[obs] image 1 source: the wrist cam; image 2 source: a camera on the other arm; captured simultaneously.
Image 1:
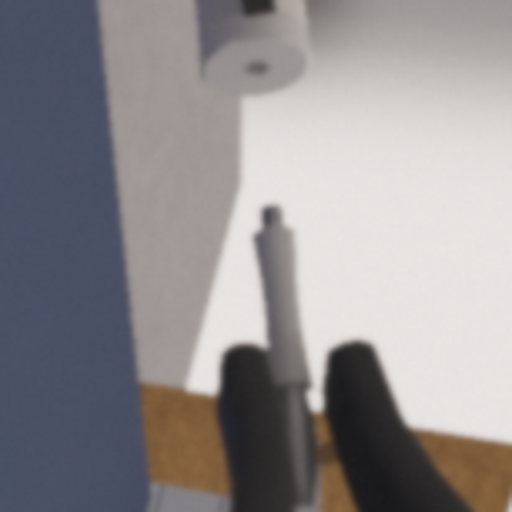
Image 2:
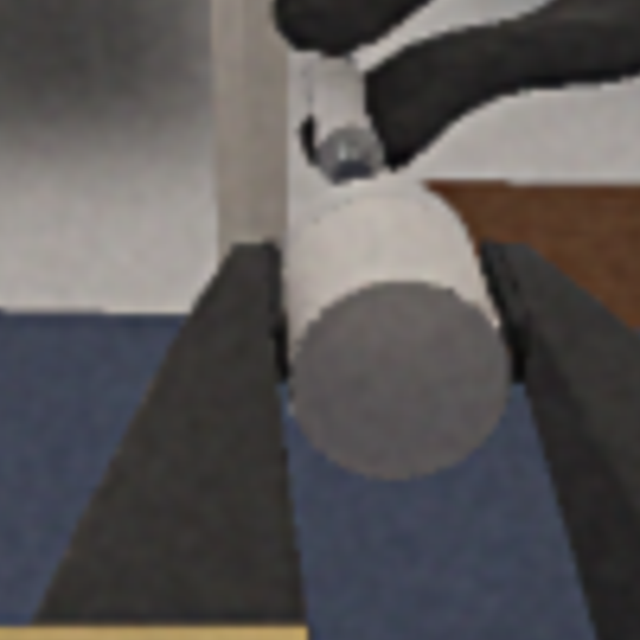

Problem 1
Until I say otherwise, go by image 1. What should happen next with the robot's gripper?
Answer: It's lined up and straight, so guide it straight in.
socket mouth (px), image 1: (255,69)
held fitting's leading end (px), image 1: (270,208)
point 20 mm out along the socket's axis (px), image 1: (267,174)
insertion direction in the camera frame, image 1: [-0.03, -0.92, 0.40]
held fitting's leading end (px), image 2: (353,172)
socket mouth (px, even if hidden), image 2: (374,268)
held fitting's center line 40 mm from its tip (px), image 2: (328,62)
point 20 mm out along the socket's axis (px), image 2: (357,192)
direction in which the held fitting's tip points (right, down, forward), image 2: [0.00, 0.38, -0.92]
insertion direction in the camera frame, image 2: [0.00, 0.38, -0.92]
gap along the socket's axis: 26 mm
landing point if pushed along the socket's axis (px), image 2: (374,267)
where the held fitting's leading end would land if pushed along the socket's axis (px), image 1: (255,69)
